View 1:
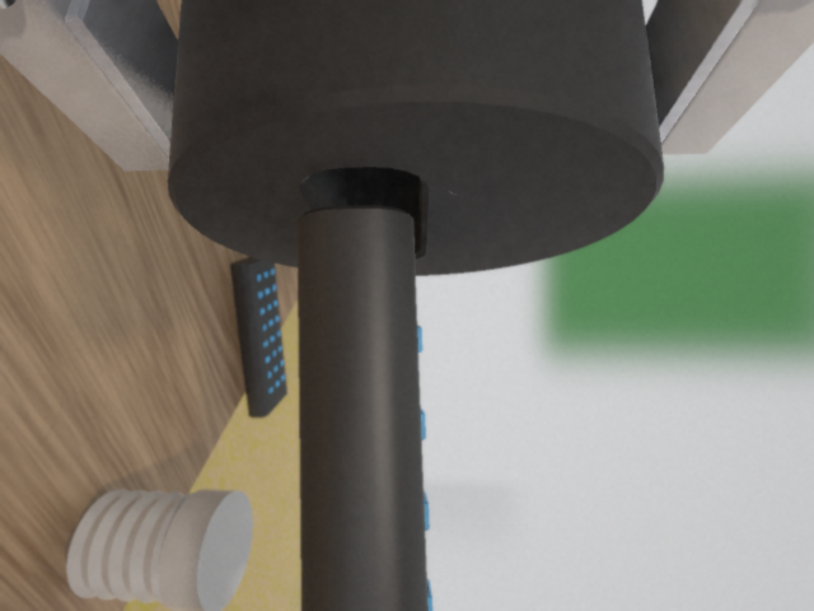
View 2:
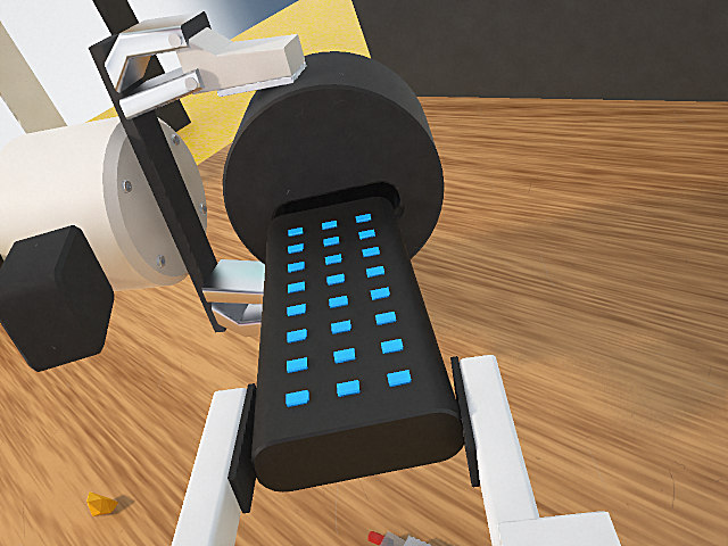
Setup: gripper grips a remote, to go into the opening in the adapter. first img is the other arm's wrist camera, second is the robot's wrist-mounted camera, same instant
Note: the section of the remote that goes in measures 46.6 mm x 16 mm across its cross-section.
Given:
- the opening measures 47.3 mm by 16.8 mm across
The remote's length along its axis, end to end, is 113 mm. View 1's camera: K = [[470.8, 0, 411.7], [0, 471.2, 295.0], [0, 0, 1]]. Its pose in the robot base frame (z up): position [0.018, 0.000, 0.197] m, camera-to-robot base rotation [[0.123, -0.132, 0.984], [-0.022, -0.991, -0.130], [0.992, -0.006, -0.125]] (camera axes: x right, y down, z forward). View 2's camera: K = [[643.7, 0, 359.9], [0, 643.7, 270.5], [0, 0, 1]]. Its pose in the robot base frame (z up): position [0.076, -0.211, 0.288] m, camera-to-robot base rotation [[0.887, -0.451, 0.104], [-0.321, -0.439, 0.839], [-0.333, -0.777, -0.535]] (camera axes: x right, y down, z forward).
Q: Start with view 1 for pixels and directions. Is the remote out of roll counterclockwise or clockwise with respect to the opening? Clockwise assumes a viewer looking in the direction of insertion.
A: Clockwise

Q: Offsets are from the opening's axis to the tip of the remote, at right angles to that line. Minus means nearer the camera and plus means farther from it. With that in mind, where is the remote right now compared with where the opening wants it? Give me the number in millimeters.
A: -2.5 mm

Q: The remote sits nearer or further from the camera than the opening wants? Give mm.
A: Nearer, 2.5 mm.
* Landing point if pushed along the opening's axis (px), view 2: (331, 220)
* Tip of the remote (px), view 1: (363, 244)
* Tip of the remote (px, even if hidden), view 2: (331, 224)

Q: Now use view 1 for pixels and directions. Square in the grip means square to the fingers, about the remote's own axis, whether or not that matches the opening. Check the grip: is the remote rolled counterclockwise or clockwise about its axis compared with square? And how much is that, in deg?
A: 0°
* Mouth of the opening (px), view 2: (337, 214)
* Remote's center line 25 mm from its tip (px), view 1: (366, 390)

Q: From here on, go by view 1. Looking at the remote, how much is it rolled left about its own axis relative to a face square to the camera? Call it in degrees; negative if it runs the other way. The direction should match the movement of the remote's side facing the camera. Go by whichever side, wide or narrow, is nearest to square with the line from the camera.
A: 3
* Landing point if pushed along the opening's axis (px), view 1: (362, 223)

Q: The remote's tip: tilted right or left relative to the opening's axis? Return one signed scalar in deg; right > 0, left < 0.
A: -1

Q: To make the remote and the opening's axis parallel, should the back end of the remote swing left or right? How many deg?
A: 1° left
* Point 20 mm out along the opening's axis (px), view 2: (337, 240)
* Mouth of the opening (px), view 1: (375, 228)
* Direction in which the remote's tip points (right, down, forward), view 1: [-0.04, -0.99, 0.11]

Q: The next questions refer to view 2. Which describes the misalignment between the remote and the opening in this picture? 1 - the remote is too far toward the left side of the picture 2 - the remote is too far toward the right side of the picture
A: 1

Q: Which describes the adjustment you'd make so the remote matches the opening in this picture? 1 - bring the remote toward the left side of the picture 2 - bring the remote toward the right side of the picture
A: 2
